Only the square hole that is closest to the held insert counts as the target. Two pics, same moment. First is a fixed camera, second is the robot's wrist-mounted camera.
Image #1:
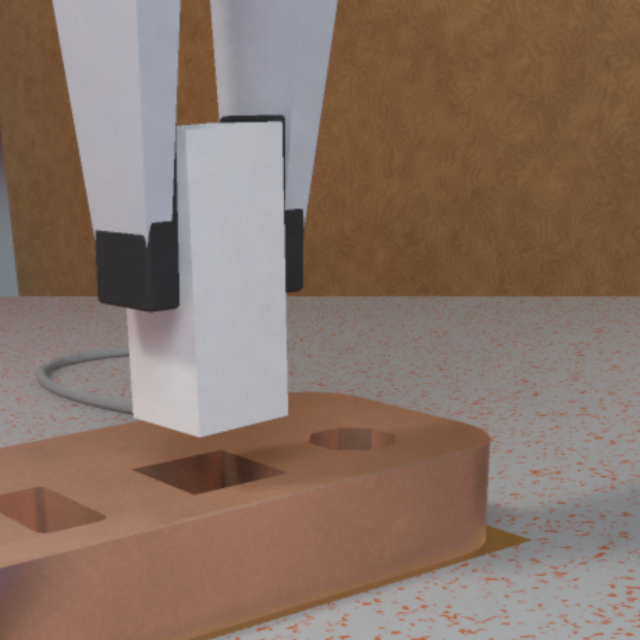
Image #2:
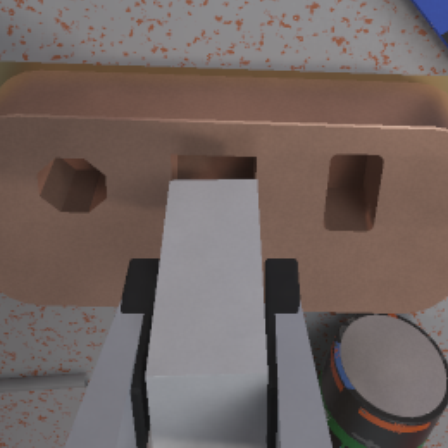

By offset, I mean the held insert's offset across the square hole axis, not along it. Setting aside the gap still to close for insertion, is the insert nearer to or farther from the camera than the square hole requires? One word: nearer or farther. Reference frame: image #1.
nearer
